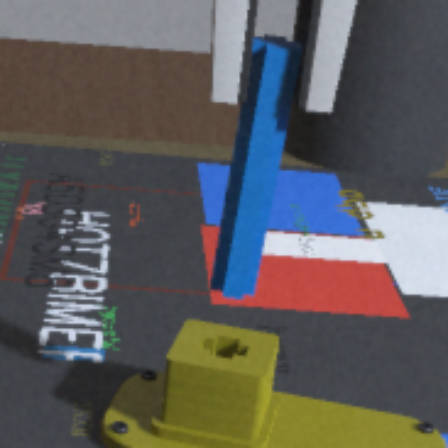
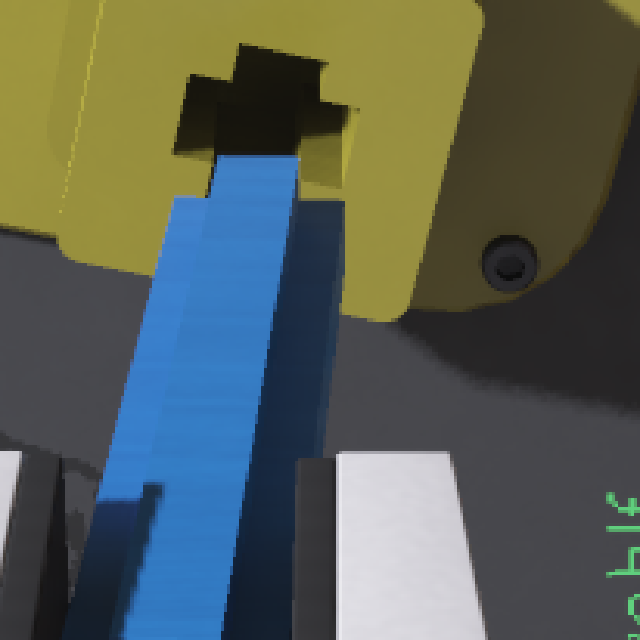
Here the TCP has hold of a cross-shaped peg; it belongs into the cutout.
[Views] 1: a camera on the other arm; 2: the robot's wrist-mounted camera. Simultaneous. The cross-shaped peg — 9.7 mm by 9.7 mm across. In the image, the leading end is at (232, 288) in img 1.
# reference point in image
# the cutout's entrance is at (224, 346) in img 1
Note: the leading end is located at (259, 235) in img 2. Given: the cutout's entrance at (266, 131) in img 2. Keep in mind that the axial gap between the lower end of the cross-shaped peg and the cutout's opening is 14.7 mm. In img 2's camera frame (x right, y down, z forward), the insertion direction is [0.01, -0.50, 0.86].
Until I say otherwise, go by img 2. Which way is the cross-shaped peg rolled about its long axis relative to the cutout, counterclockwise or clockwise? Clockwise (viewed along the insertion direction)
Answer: Counterclockwise

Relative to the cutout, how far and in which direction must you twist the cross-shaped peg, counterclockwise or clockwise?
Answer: Twist it 12° clockwise.

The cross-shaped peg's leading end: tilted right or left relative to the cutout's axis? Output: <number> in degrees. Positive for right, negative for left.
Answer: 3

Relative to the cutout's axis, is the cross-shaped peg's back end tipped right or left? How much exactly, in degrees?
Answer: Left, 3°

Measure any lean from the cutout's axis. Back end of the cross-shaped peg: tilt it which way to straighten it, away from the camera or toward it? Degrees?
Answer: Away from the camera, 3°

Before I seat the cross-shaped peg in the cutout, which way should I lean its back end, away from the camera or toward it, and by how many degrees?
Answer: Away from the camera, by 3 degrees.
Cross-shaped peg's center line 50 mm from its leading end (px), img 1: (272, 68)
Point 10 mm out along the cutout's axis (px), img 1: (229, 307)
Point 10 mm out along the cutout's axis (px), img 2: (262, 200)
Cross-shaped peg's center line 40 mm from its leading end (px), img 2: (198, 565)
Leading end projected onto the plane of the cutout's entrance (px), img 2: (265, 131)
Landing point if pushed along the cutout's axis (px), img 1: (224, 346)
